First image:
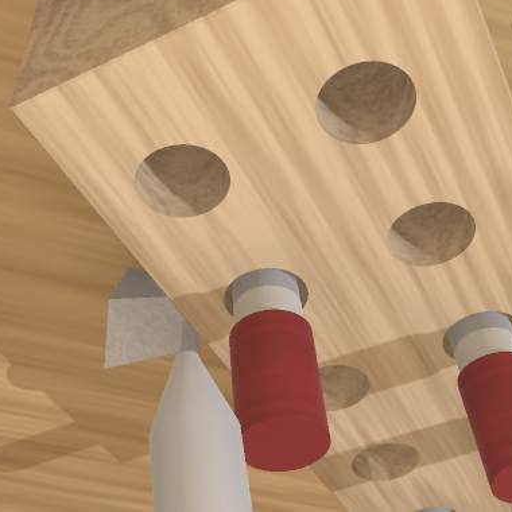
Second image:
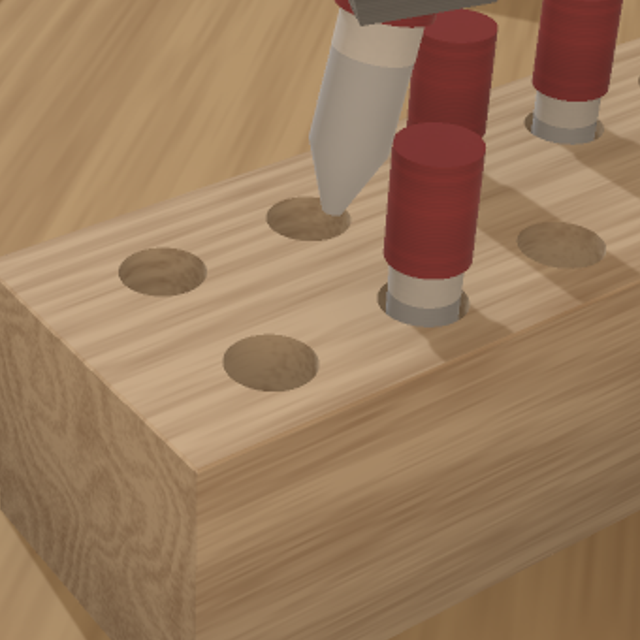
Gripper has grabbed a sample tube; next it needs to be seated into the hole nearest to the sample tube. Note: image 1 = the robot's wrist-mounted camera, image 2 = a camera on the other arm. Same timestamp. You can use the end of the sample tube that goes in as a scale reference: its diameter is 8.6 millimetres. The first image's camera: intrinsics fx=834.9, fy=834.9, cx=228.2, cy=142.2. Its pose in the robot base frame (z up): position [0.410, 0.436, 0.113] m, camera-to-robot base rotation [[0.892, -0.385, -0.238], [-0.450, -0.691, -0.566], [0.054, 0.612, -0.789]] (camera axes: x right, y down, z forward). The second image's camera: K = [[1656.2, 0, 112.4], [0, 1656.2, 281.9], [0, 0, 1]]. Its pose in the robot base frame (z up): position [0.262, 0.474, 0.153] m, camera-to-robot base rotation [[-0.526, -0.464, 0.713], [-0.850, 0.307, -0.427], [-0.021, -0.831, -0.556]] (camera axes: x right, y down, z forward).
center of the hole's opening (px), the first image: [182, 182]
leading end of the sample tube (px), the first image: [186, 355]
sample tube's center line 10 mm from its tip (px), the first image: [197, 456]
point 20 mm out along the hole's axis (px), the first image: [184, 319]
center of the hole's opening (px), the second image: [270, 362]
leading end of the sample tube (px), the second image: [332, 211]
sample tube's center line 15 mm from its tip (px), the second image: [365, 80]
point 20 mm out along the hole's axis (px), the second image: [277, 210]
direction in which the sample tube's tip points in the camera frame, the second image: [-0.17, 0.87, 0.47]
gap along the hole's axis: 19.6 mm
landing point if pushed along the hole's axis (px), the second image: [322, 358]
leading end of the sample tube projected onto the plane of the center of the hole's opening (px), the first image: [184, 220]
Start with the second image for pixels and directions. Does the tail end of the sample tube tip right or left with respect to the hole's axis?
right
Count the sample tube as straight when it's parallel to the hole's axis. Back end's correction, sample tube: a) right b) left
b
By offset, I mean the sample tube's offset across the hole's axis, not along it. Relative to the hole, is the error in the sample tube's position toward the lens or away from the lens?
Away from the lens
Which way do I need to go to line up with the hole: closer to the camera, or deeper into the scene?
Closer to the camera.
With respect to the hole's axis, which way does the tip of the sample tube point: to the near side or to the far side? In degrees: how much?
near side, 7 degrees
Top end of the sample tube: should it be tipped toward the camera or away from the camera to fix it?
toward
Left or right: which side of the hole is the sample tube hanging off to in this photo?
right
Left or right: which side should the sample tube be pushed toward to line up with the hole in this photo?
left
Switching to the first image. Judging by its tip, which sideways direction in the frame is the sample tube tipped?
Left
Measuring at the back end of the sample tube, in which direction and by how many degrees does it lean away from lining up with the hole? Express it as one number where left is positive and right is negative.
-5°
